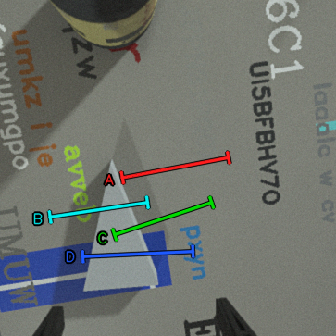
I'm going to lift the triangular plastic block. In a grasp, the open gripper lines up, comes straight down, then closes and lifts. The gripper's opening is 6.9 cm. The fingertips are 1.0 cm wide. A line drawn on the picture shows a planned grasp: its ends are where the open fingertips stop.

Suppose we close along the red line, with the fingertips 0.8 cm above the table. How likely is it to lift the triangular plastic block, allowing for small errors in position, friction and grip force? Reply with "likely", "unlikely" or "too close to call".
unlikely
